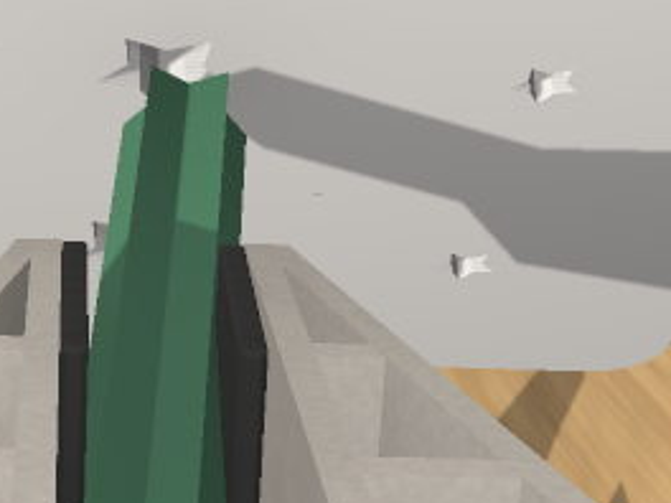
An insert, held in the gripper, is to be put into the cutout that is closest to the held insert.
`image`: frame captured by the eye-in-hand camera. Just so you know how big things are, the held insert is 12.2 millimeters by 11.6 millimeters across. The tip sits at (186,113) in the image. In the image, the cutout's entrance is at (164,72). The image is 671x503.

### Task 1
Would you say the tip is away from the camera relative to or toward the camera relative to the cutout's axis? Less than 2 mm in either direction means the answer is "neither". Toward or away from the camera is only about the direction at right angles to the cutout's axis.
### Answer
neither

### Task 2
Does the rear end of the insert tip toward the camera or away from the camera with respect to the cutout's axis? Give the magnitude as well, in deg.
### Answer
toward, 25 degrees

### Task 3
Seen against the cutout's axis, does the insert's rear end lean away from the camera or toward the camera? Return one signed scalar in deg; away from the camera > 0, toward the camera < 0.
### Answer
-25

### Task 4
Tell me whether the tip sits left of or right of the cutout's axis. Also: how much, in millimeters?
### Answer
right, 2.1 mm

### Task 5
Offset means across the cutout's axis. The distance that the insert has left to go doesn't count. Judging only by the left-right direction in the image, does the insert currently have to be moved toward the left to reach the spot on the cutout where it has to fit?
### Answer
Yes

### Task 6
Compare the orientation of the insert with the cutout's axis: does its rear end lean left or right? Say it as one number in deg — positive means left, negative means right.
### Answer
4

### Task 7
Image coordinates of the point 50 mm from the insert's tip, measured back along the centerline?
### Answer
(150,462)

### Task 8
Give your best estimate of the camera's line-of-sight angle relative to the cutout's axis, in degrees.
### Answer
57 degrees

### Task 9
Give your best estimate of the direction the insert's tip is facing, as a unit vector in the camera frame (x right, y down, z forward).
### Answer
[0.11, -0.57, 0.82]

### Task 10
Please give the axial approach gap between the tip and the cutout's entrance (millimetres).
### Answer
3.8 mm

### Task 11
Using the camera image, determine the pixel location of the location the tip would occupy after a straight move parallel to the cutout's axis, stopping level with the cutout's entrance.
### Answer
(185,80)
